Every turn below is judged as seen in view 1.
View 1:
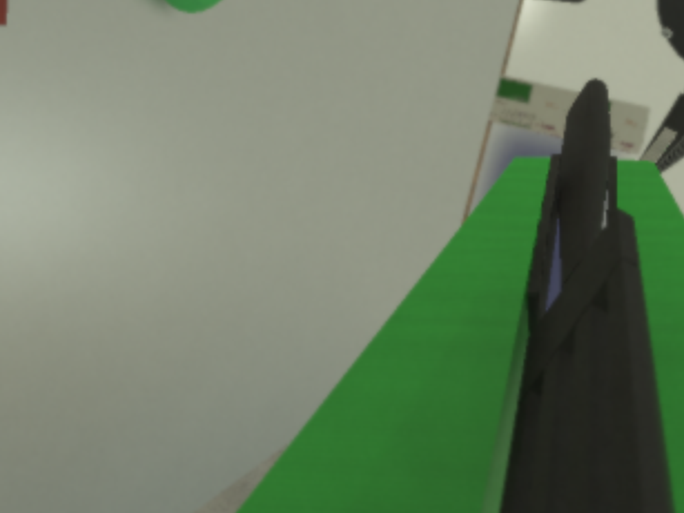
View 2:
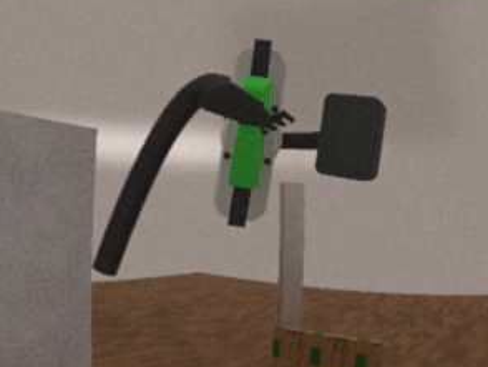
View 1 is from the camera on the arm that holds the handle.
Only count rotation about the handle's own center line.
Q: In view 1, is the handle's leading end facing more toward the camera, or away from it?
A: away

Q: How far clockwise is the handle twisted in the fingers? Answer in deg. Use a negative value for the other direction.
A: 31

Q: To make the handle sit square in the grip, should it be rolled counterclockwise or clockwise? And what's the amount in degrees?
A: counterclockwise, 31°

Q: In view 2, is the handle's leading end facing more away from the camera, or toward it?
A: toward
